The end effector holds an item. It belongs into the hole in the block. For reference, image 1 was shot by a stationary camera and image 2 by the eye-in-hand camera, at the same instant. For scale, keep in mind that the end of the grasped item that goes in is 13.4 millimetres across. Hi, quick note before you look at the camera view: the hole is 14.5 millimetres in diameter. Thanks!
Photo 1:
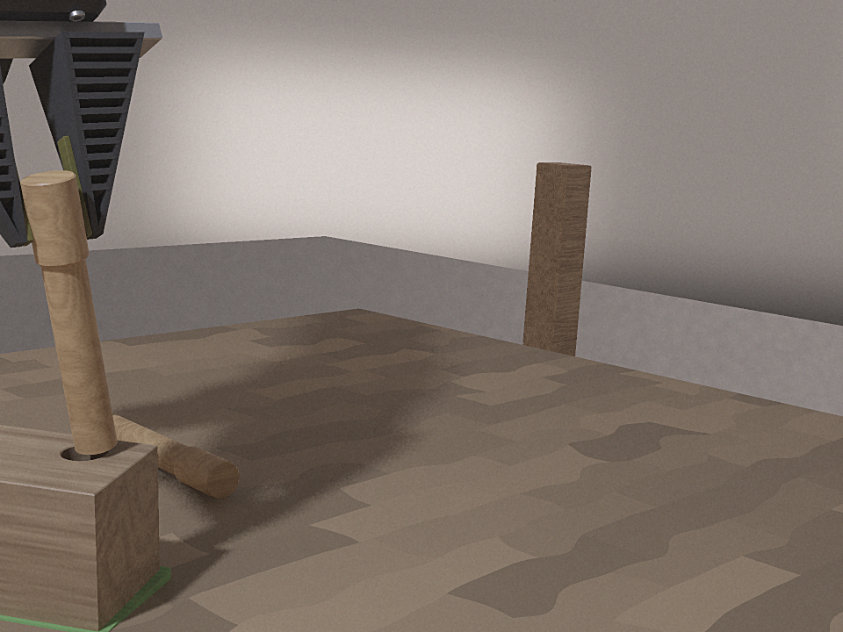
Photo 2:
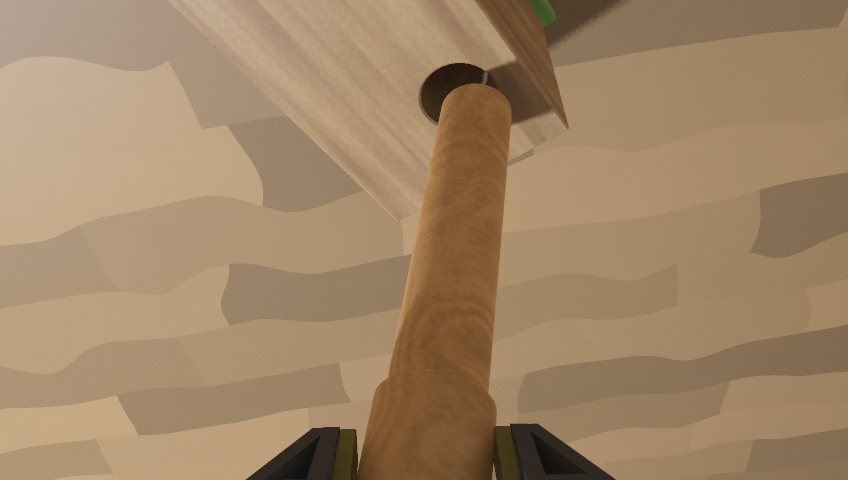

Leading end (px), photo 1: [96, 445]
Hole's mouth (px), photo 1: [83, 452]
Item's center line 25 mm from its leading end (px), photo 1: [83, 374]
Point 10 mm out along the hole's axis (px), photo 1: [83, 423]
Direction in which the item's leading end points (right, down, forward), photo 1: [0.06, 0.93, 0.36]
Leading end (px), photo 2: [476, 113]
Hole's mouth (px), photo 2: [458, 97]
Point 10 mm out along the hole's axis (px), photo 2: [461, 128]
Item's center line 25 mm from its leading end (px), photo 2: [463, 202]
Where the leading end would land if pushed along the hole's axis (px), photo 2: [475, 106]
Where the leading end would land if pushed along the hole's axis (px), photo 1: [96, 451]

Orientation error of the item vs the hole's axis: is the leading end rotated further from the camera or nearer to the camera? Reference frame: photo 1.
Further

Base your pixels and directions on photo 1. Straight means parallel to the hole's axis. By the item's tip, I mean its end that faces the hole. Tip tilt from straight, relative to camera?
4° away from the camera.

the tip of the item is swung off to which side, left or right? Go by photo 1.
right

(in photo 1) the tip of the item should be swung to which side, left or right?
left

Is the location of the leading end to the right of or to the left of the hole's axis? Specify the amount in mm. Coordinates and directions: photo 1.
3.9 mm right
